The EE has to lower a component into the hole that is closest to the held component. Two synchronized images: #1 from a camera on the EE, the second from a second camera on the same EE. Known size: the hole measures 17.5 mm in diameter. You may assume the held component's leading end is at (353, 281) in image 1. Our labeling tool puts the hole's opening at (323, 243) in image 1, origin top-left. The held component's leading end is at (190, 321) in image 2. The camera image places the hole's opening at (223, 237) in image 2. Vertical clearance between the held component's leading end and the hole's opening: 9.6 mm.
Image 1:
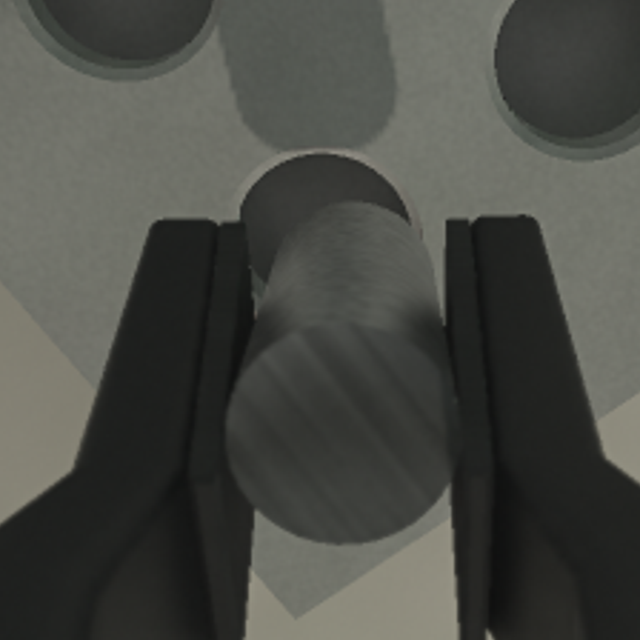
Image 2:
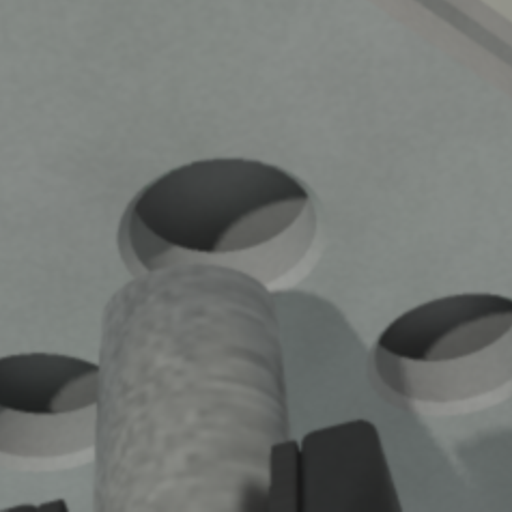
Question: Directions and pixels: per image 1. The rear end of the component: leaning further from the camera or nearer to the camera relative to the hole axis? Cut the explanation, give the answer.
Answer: Nearer
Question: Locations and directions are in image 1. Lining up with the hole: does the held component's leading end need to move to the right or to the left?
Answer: Left
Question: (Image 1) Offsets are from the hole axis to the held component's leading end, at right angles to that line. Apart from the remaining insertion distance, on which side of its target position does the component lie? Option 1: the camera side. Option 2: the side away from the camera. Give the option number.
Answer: 2
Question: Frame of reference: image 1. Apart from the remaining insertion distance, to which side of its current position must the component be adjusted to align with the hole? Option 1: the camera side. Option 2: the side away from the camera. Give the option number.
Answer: 1
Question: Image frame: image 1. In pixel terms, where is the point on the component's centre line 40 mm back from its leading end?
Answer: (345, 413)
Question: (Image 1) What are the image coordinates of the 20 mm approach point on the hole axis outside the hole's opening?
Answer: (315, 305)
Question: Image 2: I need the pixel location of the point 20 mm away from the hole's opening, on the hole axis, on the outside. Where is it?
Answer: (234, 428)
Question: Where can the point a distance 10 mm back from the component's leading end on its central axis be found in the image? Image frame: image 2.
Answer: (193, 430)
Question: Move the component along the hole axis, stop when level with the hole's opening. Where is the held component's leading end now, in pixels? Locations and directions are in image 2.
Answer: (188, 238)
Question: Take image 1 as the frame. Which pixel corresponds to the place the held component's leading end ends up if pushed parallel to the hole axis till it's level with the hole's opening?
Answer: (355, 253)
